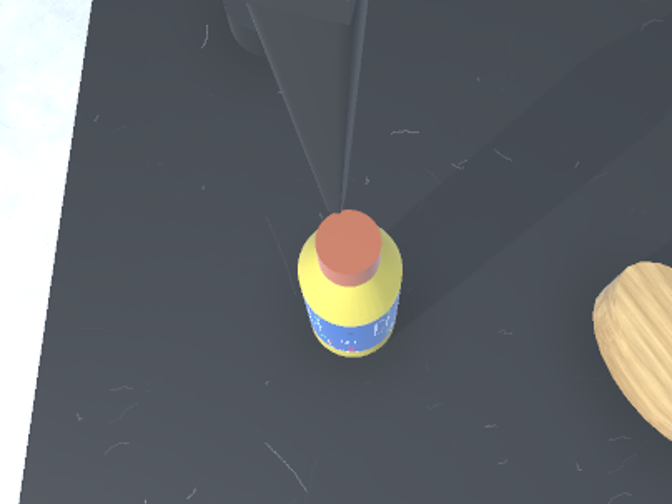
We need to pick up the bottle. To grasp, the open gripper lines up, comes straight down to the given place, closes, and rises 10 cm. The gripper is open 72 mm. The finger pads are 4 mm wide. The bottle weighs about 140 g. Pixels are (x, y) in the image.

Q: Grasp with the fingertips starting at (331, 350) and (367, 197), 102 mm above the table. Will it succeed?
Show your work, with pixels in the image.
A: Way in: clear.
The fingers overlap it by 21 mm from their tips.
Width at the pads: 30 mm
Once gripped, the pads press on it about 15° from head-on.
Weight: about 140 g
Center of mass: (351, 289), 2 mm horizontally from the middle of where it's gripped
The pads can hold that.
Answer: Yes.
